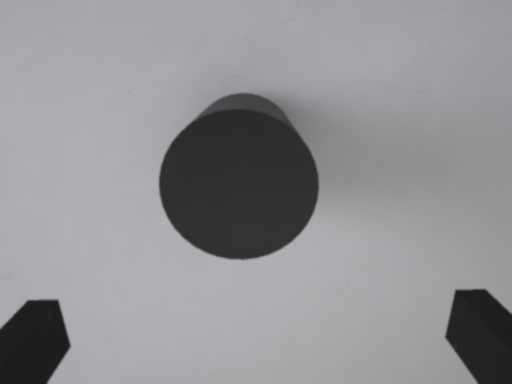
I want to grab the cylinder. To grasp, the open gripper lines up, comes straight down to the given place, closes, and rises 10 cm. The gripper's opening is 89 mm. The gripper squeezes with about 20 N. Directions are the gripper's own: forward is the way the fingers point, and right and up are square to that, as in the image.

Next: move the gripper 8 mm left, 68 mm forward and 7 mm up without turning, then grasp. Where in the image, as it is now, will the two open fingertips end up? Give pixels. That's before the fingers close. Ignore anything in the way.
(128, 190) and (343, 185)

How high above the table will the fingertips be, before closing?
89 mm

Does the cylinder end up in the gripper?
No.
